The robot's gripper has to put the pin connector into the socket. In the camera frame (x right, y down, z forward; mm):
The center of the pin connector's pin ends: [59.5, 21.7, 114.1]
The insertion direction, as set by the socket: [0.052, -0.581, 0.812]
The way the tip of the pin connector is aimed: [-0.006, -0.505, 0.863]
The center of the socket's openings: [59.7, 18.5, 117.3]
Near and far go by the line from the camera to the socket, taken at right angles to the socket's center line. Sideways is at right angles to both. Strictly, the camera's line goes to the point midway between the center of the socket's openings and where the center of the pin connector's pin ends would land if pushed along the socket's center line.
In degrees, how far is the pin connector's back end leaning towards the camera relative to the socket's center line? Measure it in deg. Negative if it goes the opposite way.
3
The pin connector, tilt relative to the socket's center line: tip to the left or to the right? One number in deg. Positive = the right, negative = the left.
-6
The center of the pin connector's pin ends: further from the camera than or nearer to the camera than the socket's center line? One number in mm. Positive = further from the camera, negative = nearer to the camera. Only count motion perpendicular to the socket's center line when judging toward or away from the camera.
1
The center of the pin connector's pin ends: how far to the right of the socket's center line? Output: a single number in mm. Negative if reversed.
0
